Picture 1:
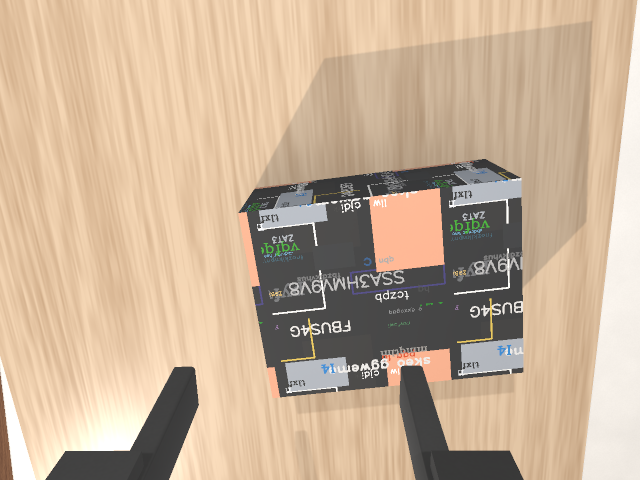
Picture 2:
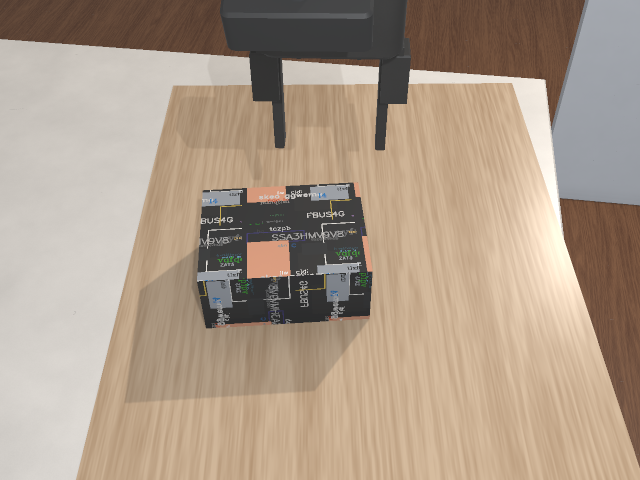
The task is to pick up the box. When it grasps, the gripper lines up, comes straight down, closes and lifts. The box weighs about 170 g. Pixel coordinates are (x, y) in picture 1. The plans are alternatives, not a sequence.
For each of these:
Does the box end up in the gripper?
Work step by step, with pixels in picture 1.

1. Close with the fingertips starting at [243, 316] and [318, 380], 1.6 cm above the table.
Way in: clear.
The fingers overlap it by 3.9 cm from their tips.
They meet a corner or a slope.
That's too steep for friction to hold.
Answer: No.

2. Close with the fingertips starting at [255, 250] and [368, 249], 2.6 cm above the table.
Way in: a finger hits the box at [375, 281].
Answer: No.
